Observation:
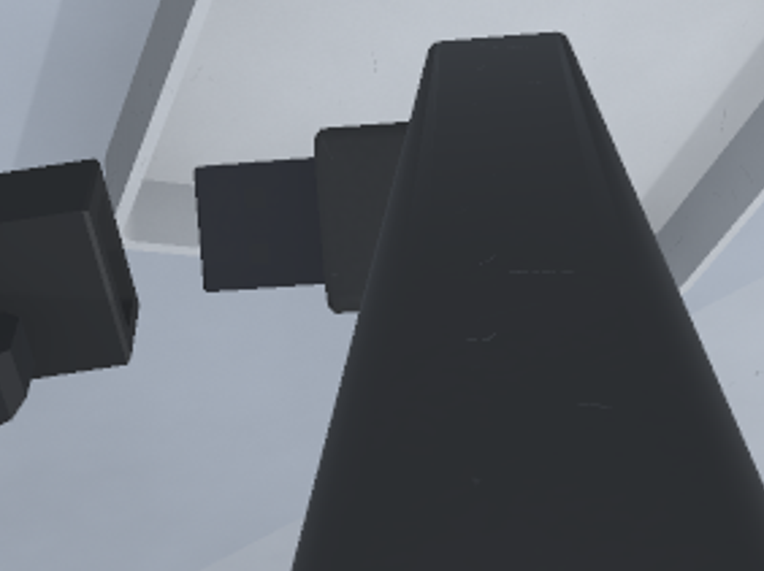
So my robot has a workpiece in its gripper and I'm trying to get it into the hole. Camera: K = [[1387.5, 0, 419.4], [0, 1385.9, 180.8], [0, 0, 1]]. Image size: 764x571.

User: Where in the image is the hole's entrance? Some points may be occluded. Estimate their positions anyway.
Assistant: (115, 260)
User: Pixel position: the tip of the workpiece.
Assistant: (203, 228)
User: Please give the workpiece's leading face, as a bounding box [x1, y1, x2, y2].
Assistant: [192, 165, 213, 293]
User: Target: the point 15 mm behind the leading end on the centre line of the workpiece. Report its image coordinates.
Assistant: (357, 216)
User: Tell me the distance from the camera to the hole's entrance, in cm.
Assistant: 13.5 cm
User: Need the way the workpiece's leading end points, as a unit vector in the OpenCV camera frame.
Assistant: [-1.00, 0.08, 0.06]
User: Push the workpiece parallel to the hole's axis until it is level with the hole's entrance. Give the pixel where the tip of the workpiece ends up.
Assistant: (118, 241)
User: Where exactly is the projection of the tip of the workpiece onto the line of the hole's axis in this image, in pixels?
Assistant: (202, 247)
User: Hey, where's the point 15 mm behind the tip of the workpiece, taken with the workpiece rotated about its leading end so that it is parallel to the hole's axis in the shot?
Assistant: (356, 204)
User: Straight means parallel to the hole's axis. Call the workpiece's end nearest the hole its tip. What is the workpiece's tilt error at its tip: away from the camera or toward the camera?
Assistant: The tip is off by 4.2° away from the camera.
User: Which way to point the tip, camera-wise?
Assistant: Toward the camera.
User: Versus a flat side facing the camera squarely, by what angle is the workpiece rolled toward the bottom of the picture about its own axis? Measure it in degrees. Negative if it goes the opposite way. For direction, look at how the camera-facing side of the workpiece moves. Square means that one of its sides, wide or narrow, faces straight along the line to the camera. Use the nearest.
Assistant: 3.9
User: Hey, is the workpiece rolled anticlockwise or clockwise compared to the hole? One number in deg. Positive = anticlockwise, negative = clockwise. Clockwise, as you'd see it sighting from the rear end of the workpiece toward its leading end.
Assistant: -27.2
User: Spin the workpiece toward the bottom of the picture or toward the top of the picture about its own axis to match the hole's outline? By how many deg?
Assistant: Down, 27.2°
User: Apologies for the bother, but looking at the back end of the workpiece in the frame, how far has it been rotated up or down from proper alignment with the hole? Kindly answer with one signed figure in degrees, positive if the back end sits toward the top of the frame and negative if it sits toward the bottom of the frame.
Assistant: -4.5°
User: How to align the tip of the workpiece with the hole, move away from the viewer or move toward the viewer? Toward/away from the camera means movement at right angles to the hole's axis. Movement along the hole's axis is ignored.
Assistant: Toward
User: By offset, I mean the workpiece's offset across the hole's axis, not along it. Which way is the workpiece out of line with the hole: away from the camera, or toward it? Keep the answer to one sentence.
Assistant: It is out of line away from the camera.
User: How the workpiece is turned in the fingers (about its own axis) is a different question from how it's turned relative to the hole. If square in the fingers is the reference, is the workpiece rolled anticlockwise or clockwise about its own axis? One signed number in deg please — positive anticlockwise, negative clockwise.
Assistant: -27.2
